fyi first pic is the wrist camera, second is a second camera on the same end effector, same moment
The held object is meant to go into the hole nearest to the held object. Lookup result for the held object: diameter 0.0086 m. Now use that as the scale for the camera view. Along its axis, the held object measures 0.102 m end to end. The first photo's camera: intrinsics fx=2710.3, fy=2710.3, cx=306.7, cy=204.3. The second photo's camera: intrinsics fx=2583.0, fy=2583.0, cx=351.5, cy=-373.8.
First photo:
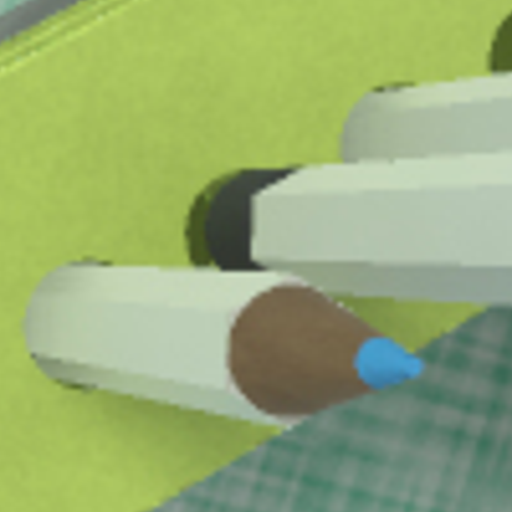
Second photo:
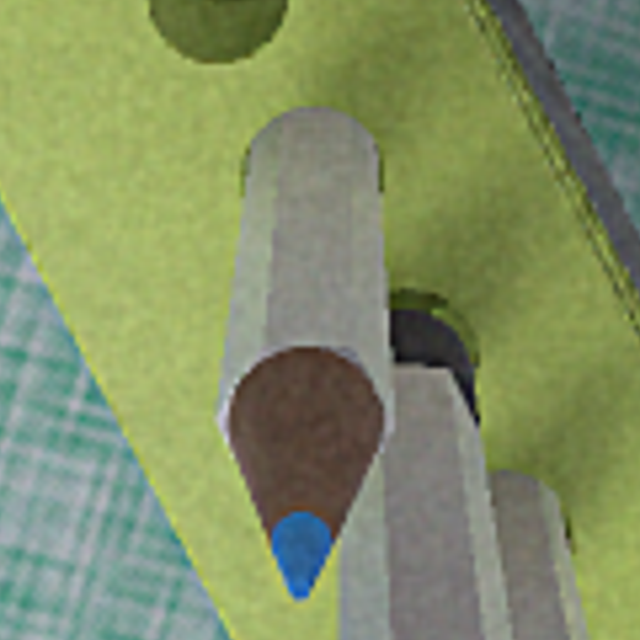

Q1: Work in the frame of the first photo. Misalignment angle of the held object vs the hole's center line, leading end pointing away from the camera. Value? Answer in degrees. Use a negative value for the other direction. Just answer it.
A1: 0

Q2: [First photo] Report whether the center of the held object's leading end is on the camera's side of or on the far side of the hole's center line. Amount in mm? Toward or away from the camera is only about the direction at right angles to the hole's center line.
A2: 0 mm

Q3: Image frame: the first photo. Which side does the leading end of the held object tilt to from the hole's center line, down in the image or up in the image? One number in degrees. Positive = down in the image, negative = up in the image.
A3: 0
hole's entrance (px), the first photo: (247,233)
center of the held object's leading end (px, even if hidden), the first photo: (258,229)
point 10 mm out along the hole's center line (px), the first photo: (290,233)
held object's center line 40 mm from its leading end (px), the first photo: (470,228)
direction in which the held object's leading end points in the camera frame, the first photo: [-0.32, 0.01, 0.95]
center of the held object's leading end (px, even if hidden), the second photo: (404,370)
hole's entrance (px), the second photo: (407,359)
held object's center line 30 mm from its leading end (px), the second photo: (419,559)
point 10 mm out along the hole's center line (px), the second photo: (412,412)
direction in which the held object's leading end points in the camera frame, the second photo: [-0.01, -0.04, 1.00]
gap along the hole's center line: 2 mm
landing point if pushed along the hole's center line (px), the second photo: (403,358)
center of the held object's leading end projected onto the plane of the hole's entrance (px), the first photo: (248,229)
